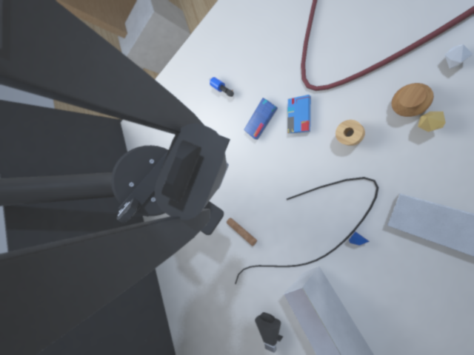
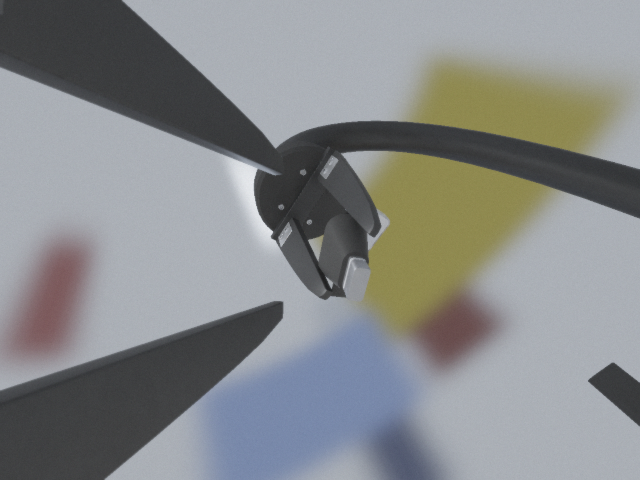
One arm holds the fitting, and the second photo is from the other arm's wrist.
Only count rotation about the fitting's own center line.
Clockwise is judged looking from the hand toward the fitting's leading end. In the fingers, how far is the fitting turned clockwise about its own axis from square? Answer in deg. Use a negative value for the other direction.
+23
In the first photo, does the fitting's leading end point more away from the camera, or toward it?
away
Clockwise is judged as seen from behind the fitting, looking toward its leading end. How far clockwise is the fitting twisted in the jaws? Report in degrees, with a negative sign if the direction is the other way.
+23
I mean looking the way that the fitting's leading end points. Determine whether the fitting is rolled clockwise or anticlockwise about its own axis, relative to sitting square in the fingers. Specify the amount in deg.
23° clockwise
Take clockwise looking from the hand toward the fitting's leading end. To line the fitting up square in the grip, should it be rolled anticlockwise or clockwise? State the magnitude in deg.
23° anticlockwise
